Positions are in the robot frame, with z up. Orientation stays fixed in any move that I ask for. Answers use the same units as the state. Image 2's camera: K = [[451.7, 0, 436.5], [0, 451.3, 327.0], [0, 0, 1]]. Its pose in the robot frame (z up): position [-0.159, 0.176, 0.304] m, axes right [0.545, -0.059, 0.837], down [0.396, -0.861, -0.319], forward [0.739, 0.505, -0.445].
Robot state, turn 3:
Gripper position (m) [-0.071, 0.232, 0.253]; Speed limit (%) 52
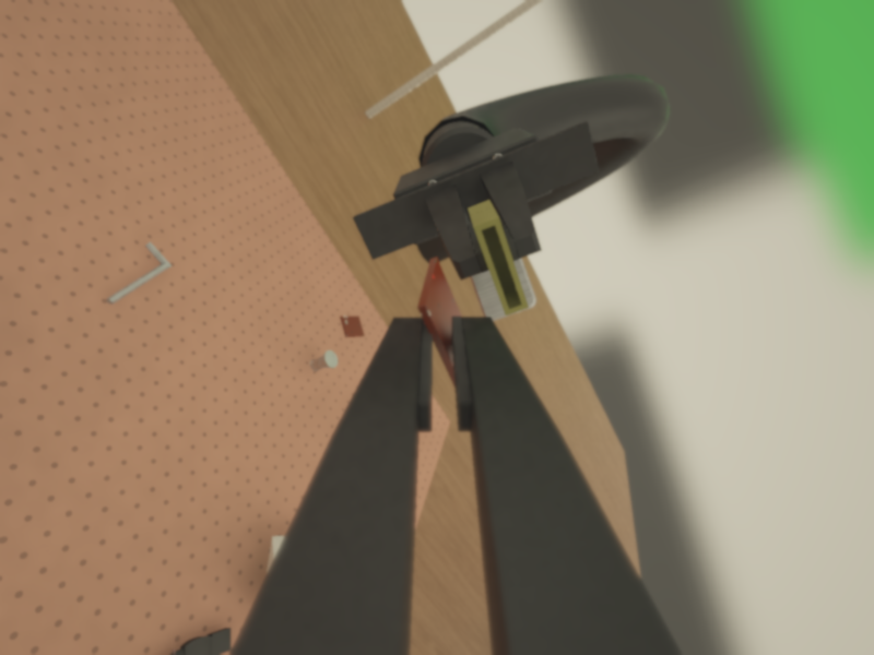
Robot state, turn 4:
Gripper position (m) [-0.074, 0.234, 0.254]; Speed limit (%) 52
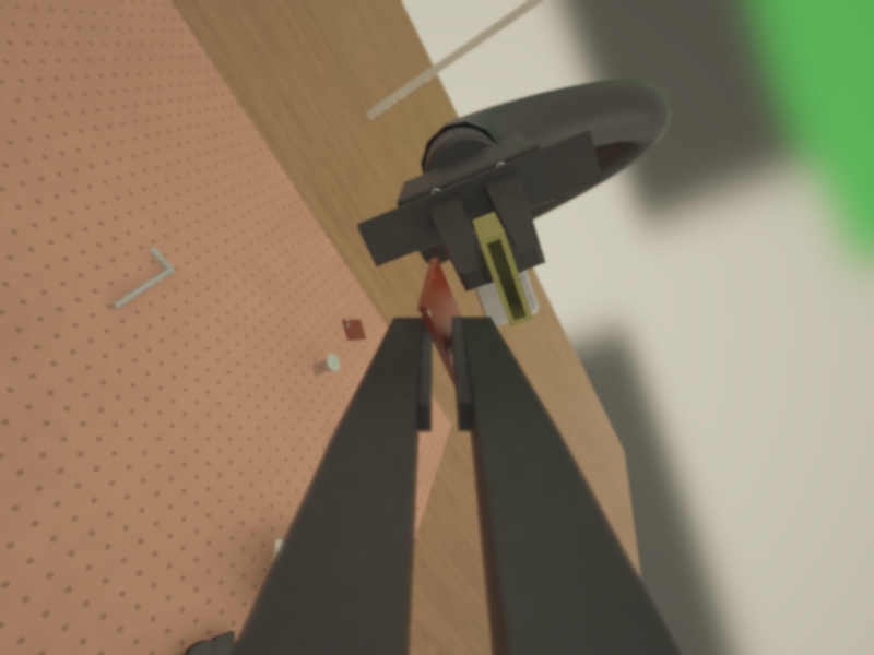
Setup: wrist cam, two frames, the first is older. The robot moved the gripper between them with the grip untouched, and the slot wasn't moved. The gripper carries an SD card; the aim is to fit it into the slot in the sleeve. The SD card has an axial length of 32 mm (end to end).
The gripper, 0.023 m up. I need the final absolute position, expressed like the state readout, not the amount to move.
[-0.074, 0.234, 0.277]
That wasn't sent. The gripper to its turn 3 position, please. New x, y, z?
[-0.071, 0.232, 0.253]
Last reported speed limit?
52%
